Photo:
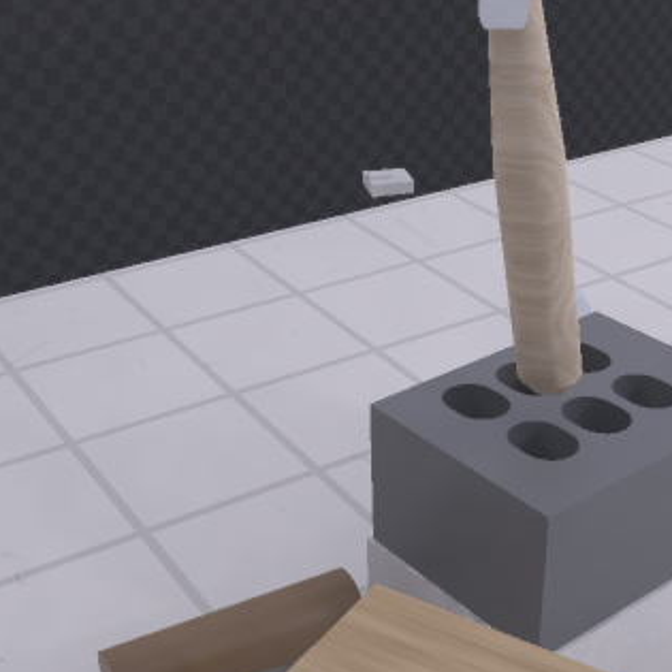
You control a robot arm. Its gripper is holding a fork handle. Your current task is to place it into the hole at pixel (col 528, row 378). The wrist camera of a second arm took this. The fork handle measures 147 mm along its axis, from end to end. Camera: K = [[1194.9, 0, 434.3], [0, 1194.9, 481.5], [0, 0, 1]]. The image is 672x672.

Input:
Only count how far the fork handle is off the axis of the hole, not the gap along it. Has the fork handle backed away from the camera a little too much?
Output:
No
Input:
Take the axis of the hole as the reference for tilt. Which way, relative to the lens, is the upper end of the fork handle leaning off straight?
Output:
Toward the lens
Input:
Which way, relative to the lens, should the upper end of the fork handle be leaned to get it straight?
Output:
Away from the lens
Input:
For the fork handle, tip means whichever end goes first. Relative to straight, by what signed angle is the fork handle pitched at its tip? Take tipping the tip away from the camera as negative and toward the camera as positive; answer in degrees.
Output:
-8°
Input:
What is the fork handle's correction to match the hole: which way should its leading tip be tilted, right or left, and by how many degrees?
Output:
Left, 8 degrees
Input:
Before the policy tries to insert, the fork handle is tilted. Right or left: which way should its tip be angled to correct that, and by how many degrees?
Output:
Left, 8 degrees
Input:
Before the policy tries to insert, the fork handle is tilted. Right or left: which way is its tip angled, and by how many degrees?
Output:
Right, 8 degrees
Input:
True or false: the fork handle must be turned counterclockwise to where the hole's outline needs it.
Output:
False
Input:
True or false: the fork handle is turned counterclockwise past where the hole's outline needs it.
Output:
True
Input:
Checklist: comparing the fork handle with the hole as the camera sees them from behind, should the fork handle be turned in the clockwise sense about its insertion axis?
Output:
Yes
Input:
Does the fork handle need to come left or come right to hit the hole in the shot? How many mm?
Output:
Left, 5 mm
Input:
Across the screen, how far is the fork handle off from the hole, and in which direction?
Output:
5 mm to the right
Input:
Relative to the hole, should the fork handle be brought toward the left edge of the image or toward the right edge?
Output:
It should be brought toward the left edge.
